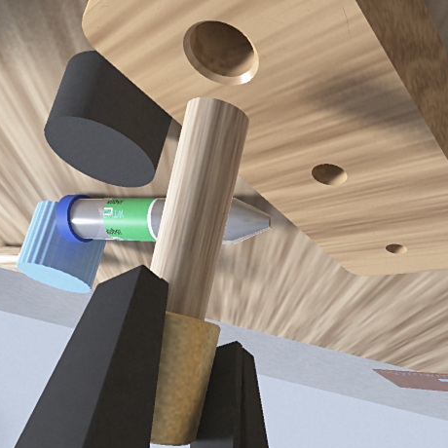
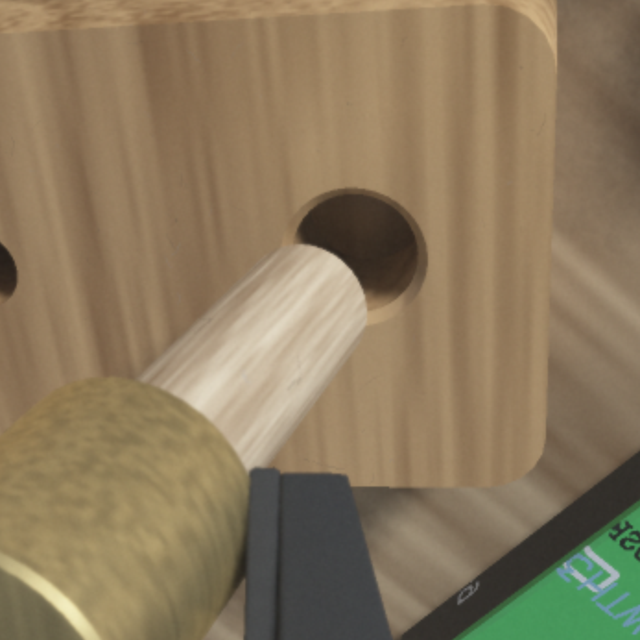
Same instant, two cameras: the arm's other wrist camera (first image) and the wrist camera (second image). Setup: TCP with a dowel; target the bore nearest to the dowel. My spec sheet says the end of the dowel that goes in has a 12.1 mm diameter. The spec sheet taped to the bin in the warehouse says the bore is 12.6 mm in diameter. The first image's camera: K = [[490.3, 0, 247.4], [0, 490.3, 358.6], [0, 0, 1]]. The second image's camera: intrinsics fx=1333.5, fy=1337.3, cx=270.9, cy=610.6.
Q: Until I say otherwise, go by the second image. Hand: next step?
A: Tilt the dowel's rear end 11° right and 4° to the far side, pivoting on its leading end. Move the dowel 0.0033 m right and 0.0008 m to the near side. Then push it straight in.
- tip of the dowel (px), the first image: (218, 115)
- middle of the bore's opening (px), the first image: (220, 55)
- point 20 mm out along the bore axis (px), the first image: (194, 147)
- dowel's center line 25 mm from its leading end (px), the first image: (189, 244)
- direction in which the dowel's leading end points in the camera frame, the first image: [0.22, -0.97, -0.01]
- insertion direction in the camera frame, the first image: [0.23, -0.95, 0.19]
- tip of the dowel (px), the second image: (304, 308)
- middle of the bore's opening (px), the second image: (353, 259)
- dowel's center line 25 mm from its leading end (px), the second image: (207, 418)
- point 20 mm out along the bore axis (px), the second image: (327, 361)
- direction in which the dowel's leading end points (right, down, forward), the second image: [0.33, -0.53, 0.79]
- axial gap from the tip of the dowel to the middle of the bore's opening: 0.0106 m
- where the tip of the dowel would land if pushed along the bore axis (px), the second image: (319, 257)
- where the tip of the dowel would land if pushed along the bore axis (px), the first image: (231, 68)
